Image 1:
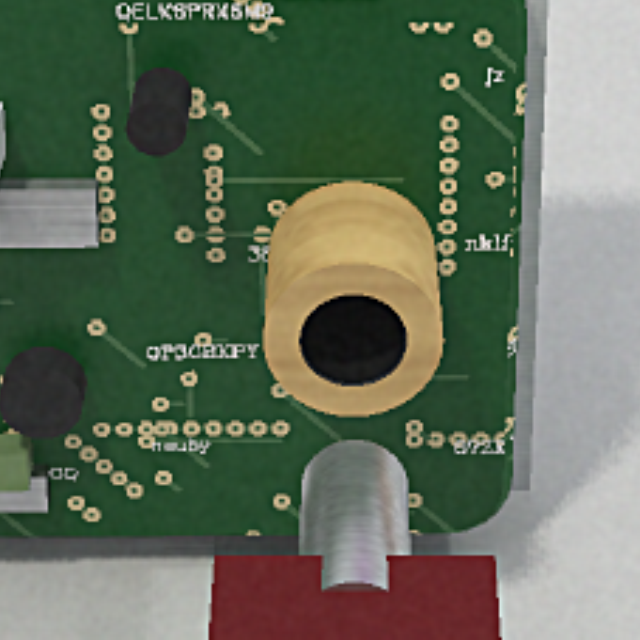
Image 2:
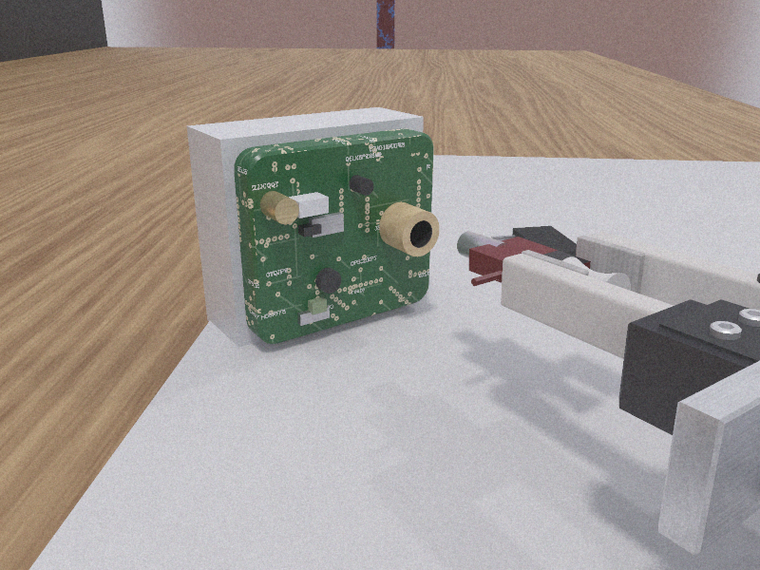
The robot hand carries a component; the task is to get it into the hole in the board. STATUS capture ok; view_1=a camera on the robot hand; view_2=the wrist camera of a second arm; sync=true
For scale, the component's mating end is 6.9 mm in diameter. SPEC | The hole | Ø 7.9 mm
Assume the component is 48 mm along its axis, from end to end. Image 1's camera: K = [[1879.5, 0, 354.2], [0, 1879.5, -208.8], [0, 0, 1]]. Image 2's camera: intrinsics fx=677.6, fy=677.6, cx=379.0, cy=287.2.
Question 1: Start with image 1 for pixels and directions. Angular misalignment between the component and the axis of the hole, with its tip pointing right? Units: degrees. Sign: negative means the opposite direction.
1

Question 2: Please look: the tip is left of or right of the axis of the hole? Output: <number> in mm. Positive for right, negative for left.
-0.1

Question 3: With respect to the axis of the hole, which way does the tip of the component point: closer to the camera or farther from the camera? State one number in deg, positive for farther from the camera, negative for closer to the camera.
2

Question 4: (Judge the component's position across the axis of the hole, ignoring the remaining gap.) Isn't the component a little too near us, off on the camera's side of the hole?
Yes
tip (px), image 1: (354, 482)
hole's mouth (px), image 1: (353, 340)
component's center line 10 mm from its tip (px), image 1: (354, 588)
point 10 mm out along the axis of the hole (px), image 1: (354, 425)
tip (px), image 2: (466, 243)
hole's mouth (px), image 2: (421, 234)
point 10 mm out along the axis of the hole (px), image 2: (443, 243)
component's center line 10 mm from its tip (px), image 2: (492, 252)
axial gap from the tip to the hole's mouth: 19.5 mm
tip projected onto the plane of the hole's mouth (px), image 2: (421, 224)
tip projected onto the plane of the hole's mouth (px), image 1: (351, 308)
